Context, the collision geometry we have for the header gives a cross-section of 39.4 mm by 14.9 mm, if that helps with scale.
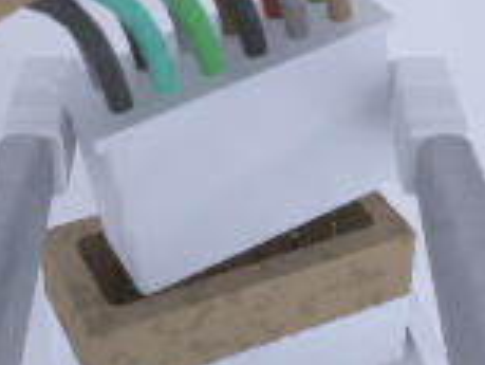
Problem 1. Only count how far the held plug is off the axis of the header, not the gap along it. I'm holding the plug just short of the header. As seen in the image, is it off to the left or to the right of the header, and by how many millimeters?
To the right, 3.7 mm
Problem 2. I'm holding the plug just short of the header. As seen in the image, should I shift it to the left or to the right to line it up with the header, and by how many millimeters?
To the left, 3.7 mm
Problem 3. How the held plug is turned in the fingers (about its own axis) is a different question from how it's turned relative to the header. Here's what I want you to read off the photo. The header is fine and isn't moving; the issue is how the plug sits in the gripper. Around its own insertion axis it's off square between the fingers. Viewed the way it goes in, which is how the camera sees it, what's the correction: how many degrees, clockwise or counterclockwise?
26 degrees clockwise
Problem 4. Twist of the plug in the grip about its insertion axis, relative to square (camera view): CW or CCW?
CCW
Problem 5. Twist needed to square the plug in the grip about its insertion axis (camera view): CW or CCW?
CW
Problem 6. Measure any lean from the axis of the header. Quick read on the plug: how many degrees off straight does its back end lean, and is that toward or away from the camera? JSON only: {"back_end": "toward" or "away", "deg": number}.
{"back_end": "toward", "deg": 3}
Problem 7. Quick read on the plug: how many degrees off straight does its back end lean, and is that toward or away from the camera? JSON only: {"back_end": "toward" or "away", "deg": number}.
{"back_end": "toward", "deg": 3}
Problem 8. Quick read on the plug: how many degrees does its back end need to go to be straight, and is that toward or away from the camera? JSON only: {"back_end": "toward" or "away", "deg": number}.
{"back_end": "away", "deg": 3}
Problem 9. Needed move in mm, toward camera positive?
1.4 mm
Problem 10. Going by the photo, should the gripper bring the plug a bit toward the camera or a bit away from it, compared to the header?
A bit toward the camera, 1.4 mm.
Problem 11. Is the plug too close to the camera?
No.
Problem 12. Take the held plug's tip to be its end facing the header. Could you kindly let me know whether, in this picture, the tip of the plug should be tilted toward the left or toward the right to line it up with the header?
The tip should be tilted toward the left.
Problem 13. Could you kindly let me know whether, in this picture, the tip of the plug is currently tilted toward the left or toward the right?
The tip is tilted toward the right.
